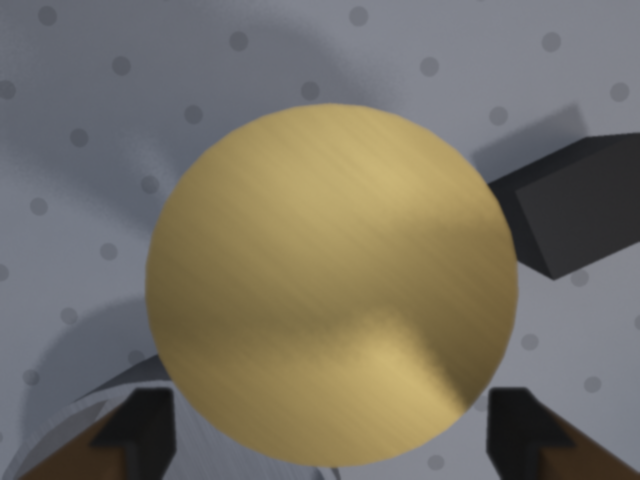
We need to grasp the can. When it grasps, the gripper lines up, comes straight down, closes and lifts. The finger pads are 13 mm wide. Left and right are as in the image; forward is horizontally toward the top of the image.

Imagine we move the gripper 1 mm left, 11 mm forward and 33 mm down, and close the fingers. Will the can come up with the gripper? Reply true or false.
false

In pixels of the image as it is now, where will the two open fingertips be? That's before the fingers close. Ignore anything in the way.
(204, 326) and (448, 325)

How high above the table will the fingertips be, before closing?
69 mm
